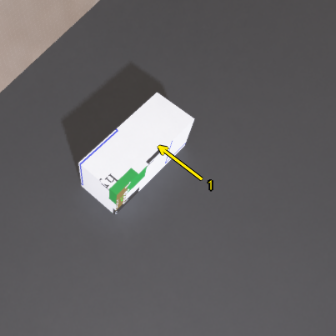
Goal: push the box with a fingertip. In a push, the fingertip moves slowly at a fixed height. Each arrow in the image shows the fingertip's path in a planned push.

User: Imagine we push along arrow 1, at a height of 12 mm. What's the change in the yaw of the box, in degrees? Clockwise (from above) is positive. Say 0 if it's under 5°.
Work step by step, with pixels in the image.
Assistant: The push goes from (201, 178) to (159, 147).
In the image, it goes mostly left.
The center of mass is at (136, 153). Projected to the push's height, it's at (135, 158).
The push's line passes above the center of mass.
Pushing left, above the center of mass, turns it counterclockwise.
Answer: -36
